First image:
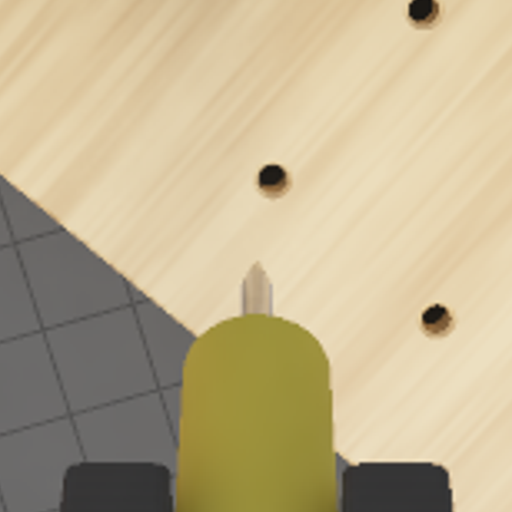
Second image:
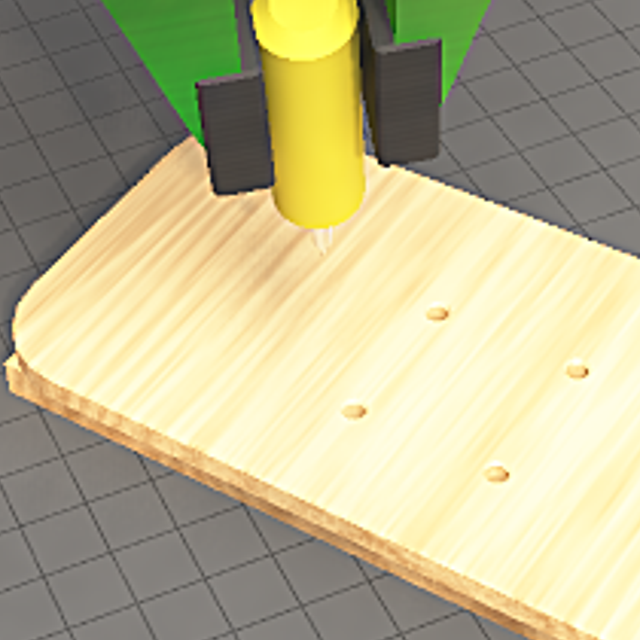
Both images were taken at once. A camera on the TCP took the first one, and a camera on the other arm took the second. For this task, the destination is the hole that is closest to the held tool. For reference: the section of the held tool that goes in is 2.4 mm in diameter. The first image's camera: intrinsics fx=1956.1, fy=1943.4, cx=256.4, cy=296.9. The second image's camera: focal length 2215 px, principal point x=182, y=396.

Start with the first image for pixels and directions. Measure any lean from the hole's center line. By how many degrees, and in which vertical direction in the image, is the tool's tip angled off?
19° up

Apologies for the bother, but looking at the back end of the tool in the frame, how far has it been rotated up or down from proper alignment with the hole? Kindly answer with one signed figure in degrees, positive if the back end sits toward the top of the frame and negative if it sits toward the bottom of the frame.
-19°

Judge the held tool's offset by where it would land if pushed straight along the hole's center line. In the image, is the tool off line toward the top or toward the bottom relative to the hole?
Toward the bottom

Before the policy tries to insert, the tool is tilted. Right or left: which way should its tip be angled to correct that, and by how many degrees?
Left, 3 degrees

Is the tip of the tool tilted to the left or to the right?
The tip is tilted to the right.

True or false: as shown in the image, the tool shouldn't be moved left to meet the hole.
True
